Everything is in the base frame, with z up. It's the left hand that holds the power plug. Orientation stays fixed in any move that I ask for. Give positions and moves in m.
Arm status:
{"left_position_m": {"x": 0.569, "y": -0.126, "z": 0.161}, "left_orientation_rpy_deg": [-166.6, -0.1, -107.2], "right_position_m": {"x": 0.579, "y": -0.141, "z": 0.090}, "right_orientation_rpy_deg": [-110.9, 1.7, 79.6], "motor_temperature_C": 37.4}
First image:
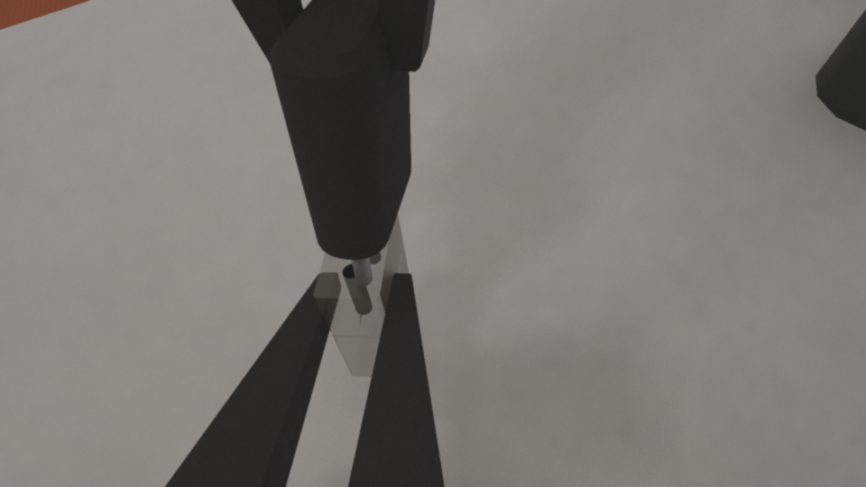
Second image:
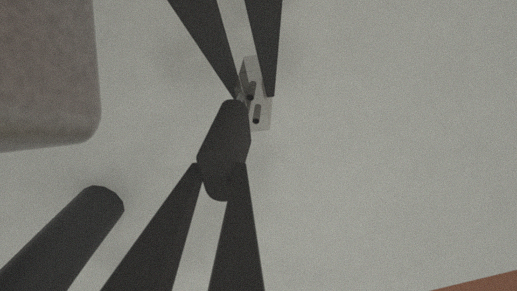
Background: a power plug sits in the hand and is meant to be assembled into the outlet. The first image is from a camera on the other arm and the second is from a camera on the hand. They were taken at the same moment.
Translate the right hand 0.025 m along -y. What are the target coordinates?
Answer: {"x": 0.579, "y": -0.166, "z": 0.090}
